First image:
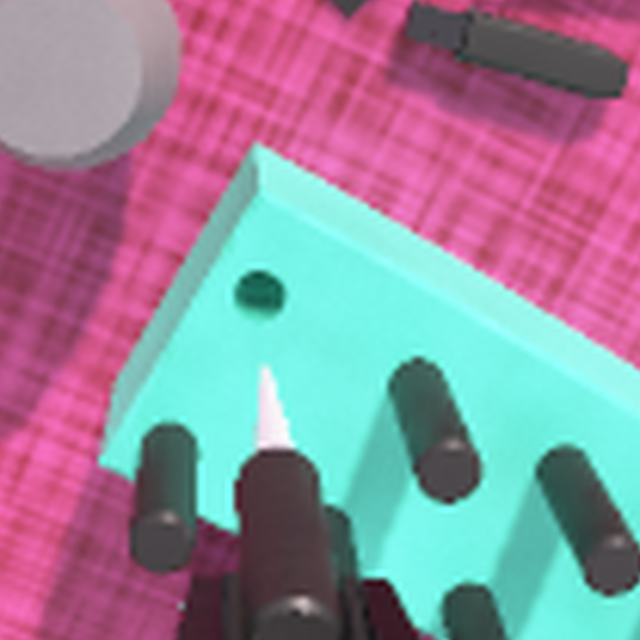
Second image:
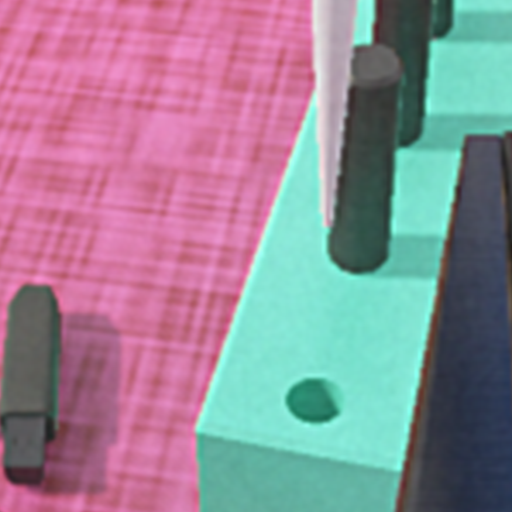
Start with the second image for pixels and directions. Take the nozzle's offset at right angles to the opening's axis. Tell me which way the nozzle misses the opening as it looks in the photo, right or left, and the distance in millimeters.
Right, 0.9 millimeters
